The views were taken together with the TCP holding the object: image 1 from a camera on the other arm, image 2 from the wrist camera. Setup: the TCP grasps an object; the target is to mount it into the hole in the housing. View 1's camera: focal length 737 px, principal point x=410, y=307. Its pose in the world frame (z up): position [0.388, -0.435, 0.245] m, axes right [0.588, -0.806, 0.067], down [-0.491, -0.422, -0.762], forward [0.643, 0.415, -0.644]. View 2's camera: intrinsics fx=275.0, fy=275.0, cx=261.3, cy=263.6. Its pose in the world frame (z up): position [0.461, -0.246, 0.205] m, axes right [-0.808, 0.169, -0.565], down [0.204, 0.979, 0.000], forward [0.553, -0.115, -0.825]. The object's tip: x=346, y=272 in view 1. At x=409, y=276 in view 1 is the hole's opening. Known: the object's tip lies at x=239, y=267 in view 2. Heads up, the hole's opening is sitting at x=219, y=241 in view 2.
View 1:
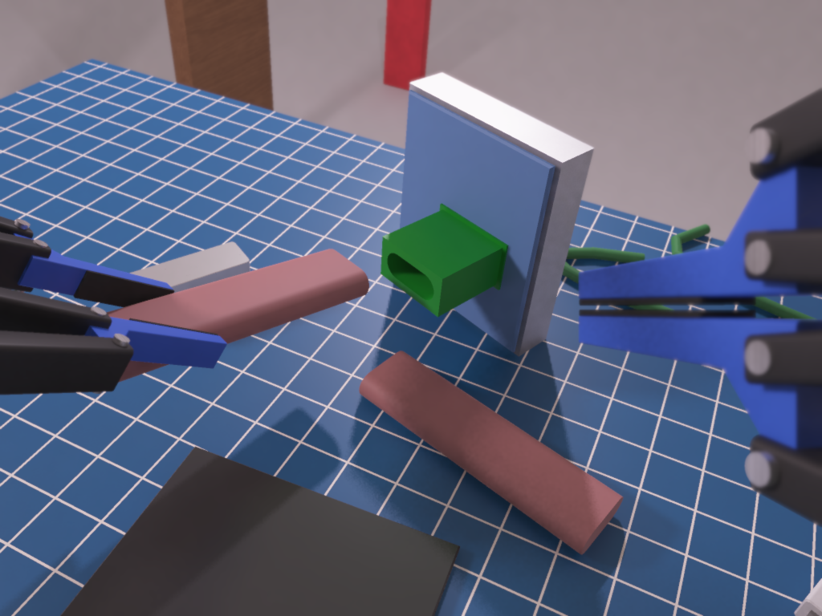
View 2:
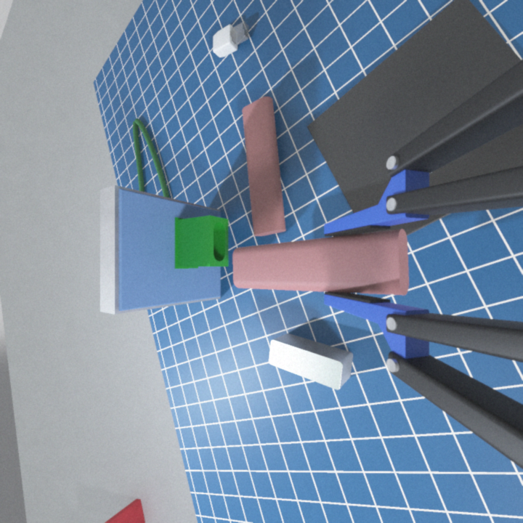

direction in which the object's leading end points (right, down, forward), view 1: [0.70, -0.27, 0.67]
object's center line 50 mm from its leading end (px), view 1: x=251, y=302
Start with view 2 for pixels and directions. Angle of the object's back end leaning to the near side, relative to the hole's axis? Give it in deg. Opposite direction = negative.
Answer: 10
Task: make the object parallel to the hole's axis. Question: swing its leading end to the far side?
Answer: no
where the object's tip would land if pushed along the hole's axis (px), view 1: x=380, y=256
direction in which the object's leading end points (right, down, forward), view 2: [-0.71, 0.03, 0.70]
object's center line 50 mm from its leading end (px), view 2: x=292, y=265
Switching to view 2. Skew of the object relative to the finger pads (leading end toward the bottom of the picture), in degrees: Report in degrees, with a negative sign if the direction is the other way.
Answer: 2
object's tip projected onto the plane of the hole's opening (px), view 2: x=220, y=267
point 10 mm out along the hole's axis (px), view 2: x=229, y=241
